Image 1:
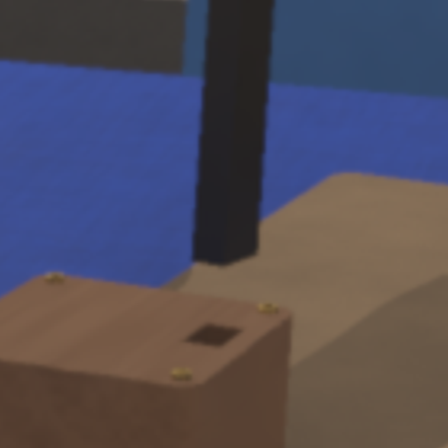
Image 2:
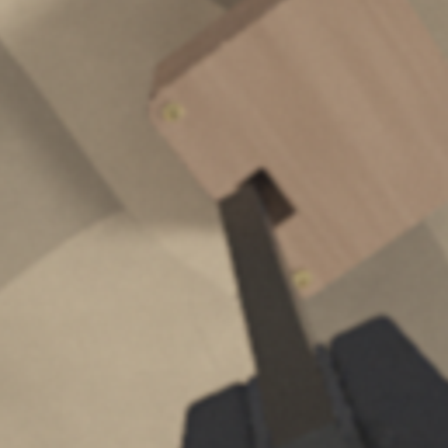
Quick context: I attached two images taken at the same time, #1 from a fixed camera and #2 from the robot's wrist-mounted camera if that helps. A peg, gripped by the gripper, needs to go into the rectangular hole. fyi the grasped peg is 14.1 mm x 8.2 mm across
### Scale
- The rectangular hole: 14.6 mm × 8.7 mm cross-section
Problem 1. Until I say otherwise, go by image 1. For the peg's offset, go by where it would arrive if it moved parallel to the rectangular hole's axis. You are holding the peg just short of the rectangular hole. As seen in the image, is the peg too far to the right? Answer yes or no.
Yes
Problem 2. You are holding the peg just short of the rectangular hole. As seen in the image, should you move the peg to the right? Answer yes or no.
No
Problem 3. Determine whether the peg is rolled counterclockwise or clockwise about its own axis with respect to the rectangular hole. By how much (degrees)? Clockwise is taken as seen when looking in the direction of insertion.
11° clockwise
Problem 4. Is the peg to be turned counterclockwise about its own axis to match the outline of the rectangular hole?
yes
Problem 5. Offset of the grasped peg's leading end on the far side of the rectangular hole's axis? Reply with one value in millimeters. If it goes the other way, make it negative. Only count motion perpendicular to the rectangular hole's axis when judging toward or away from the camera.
-6.1
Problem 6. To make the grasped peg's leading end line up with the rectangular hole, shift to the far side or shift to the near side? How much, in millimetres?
6.1 mm to the far side
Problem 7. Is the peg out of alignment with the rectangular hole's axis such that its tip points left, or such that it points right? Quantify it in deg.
0°
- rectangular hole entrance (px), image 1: (213, 334)
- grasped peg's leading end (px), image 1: (224, 259)
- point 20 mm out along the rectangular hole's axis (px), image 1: (219, 244)
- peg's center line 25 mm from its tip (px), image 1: (232, 143)
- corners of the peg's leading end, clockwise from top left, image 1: (190, 262), (225, 250), (257, 256), (223, 267)
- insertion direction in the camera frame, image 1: [-0.07, 1.00, 0.06]
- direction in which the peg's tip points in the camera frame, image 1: [-0.07, 1.00, 0.02]
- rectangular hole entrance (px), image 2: (265, 199)
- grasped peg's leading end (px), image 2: (247, 218)
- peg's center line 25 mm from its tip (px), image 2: (263, 269)
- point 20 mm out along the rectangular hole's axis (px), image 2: (275, 230)
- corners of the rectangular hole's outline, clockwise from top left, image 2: (232, 187), (262, 165), (298, 212), (268, 233)
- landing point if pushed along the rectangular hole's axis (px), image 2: (241, 190)
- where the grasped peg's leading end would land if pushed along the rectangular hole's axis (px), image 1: (219, 343)
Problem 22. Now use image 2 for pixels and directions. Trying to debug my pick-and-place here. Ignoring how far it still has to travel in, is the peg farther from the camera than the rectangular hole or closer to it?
Closer
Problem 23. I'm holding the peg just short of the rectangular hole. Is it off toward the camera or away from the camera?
It's off toward the camera.
